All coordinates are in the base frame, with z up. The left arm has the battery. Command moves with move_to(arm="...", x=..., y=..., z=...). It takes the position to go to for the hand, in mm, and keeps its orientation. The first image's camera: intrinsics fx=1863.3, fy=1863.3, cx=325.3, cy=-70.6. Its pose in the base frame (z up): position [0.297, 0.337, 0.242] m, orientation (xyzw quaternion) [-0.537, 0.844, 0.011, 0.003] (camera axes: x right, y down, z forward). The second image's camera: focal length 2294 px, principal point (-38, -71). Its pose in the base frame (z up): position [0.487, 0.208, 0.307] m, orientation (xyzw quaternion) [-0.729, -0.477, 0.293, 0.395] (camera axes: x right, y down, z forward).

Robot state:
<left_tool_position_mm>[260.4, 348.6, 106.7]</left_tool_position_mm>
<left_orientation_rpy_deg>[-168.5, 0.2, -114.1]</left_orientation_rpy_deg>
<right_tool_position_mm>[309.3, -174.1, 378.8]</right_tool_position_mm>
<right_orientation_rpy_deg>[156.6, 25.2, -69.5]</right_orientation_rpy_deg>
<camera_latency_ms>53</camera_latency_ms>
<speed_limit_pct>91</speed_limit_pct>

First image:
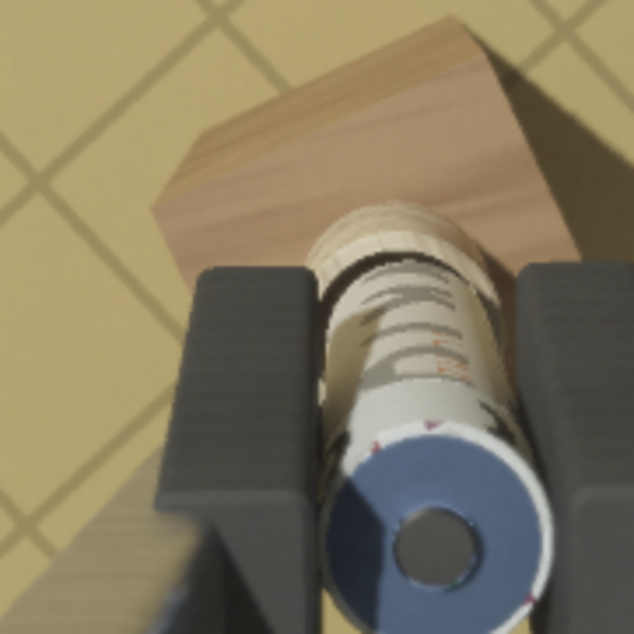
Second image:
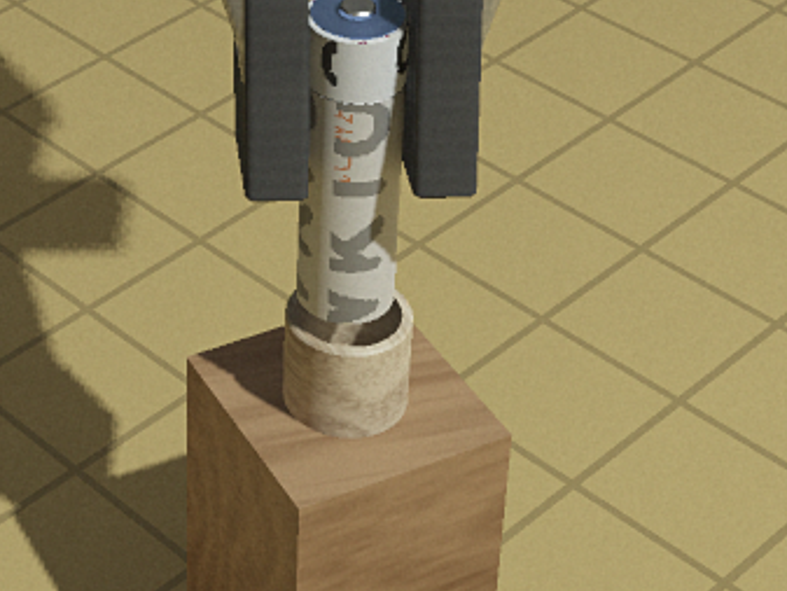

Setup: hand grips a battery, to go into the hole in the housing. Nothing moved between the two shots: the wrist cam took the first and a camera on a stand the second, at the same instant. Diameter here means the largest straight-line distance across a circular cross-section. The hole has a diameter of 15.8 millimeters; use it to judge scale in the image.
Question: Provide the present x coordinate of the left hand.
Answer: 260.4 mm
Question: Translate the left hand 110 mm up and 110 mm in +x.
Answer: move_to(arm="left", x=370.4, y=348.6, z=216.7)
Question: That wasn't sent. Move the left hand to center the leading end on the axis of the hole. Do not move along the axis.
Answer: move_to(arm="left", x=260.3, y=349.5, z=106.7)
